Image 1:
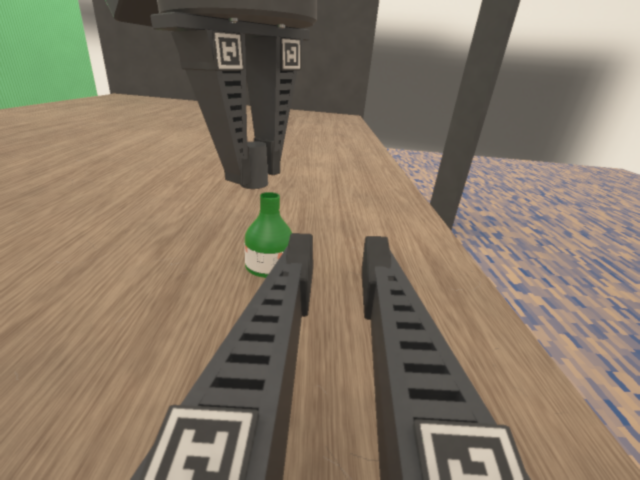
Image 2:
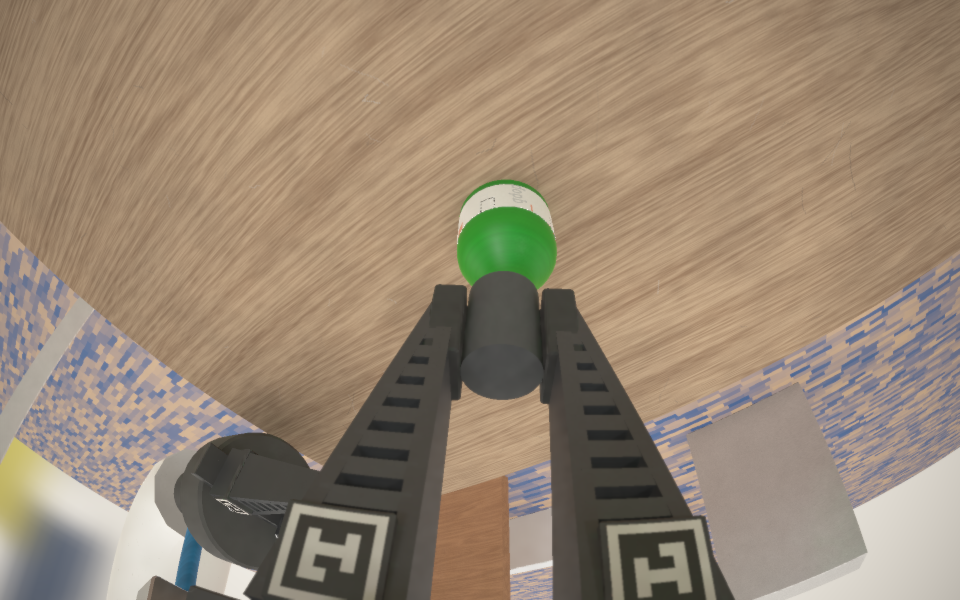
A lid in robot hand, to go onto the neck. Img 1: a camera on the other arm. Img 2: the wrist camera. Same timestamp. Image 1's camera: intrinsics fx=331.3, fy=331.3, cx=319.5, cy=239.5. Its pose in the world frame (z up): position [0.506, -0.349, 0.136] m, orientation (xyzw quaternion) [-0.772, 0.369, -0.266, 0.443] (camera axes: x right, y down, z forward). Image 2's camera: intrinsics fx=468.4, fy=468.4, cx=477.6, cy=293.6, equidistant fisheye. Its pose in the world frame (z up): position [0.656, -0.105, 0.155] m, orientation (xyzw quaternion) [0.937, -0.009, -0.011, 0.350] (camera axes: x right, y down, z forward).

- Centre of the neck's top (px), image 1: (270, 195)
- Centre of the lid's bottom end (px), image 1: (254, 184)
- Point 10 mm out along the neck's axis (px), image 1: (270, 180)
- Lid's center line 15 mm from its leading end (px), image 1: (252, 163)
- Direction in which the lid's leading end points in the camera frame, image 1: [-0.02, 0.88, 0.47]
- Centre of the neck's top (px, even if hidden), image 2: (510, 320)
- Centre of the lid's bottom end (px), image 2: (503, 298)
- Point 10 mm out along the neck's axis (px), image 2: (511, 345)
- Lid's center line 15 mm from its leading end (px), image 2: (502, 336)
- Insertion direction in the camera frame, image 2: [0.01, -0.66, 0.76]
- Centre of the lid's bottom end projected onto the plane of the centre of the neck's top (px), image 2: (503, 287)
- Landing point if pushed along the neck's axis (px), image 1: (254, 191)

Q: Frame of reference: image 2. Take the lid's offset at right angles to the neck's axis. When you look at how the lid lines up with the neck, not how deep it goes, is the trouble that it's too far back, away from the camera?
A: No

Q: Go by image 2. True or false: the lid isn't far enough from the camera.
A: True

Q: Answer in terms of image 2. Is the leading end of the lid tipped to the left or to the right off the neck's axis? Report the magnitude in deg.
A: Right, 2°

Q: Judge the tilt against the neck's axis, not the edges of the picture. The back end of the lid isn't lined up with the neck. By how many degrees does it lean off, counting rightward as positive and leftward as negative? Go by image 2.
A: -2°

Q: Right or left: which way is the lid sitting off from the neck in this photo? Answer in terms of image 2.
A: left

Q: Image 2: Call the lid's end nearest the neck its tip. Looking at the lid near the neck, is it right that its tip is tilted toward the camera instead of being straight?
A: No

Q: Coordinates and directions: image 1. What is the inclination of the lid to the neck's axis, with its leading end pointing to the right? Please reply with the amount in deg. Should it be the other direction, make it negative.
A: 4

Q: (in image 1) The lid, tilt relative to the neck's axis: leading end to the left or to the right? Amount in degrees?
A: Right, 4°
